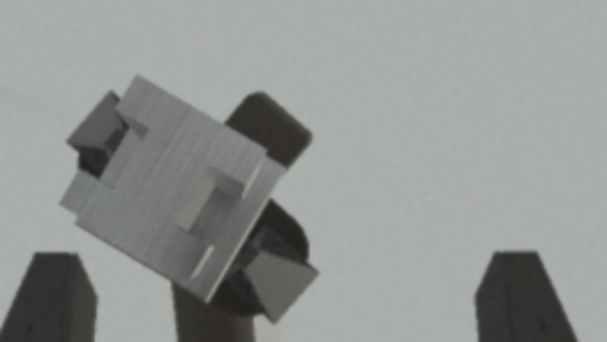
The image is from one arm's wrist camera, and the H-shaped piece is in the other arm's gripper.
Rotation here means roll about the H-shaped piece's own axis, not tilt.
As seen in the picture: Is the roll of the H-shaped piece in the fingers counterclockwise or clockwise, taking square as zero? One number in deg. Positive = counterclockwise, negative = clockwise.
+11
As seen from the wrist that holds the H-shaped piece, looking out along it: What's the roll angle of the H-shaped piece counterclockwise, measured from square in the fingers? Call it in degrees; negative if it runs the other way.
-11
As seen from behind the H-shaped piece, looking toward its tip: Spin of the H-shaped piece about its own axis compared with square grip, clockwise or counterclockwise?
clockwise
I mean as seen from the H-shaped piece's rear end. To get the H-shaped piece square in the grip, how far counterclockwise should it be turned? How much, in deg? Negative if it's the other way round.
+11
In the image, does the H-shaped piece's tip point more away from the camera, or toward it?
toward
